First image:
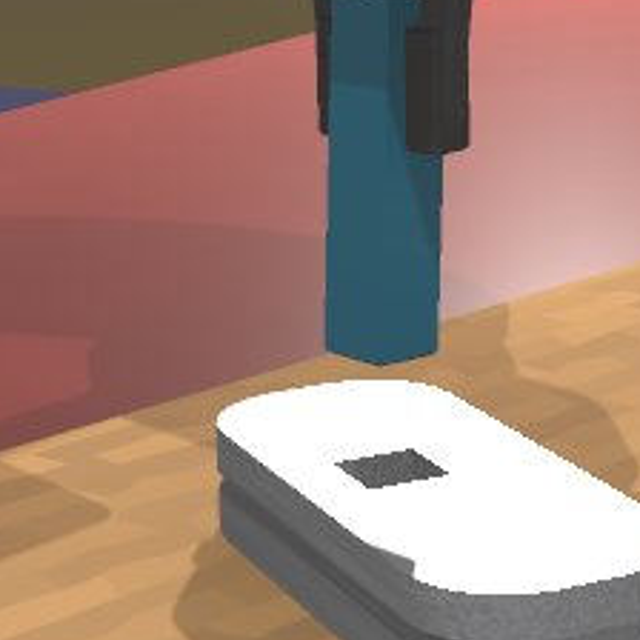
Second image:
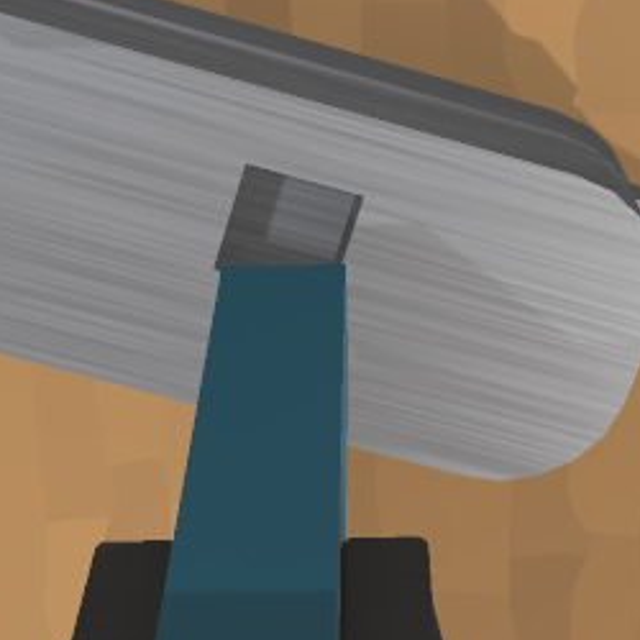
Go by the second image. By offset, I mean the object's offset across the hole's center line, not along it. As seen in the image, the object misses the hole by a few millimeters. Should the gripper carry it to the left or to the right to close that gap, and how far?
To the left, 0.6 mm
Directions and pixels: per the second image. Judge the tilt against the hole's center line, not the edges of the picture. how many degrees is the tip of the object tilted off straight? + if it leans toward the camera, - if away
+3°
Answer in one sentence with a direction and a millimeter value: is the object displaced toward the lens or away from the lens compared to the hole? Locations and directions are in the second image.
It is displaced 0.9 mm toward the lens.
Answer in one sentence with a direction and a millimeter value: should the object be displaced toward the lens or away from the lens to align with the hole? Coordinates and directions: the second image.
It should be displaced 0.9 mm away from the lens.
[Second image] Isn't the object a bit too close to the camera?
Yes
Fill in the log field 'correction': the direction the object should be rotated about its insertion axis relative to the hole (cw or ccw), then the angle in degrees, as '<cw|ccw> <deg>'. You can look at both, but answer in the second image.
cw 18
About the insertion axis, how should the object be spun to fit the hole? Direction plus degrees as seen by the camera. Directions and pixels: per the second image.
CW 18°
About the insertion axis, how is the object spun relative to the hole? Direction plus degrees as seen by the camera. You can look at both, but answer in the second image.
CCW 18°
